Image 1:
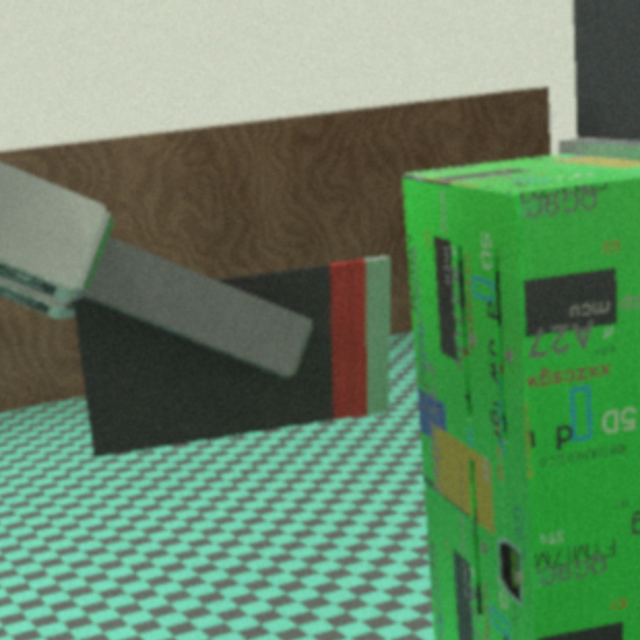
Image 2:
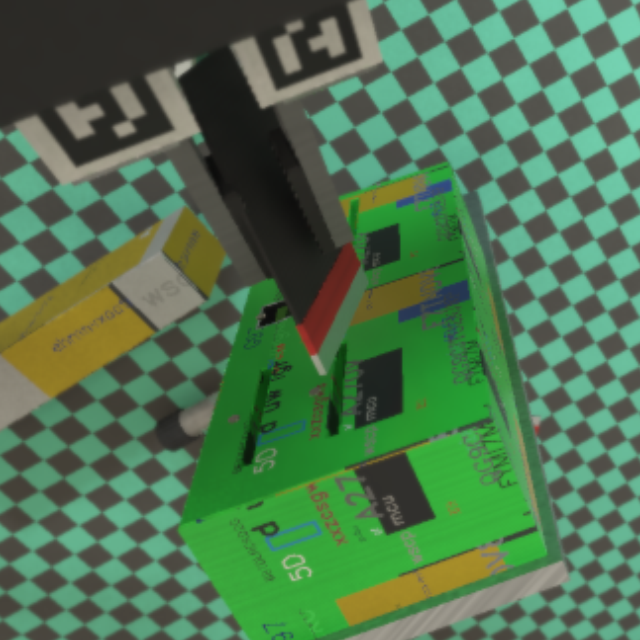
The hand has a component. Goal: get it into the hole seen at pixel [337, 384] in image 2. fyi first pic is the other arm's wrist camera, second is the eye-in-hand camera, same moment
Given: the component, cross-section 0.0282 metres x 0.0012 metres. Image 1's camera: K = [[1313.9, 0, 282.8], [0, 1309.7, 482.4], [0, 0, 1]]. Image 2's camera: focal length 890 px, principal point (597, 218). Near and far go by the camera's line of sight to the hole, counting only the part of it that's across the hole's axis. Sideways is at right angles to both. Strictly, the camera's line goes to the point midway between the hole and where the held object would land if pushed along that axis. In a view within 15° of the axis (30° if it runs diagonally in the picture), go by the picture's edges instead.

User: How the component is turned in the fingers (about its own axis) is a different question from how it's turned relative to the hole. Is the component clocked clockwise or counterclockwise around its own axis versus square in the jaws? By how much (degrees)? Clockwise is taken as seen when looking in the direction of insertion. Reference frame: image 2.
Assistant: Clockwise, 28°
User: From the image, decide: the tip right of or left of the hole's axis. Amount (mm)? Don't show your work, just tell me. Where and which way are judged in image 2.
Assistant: Right, 5.7 mm
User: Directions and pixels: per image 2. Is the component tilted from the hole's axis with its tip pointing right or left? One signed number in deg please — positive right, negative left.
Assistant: 0
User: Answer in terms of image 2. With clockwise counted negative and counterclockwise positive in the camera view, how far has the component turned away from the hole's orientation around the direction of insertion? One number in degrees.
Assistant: -13°
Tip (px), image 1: (388, 336)
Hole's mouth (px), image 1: (464, 334)
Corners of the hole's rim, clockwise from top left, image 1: (457, 246), (461, 247), (471, 420), (466, 417)
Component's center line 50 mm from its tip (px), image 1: (92, 379)
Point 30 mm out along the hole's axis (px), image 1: (289, 360)
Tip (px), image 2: (346, 325)
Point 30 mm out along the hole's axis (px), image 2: (268, 244)
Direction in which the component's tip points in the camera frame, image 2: [0.25, 0.86, 0.45]
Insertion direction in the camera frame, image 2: [0.25, 0.86, 0.45]
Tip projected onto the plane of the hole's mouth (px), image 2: (369, 374)
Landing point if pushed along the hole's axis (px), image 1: (451, 327)
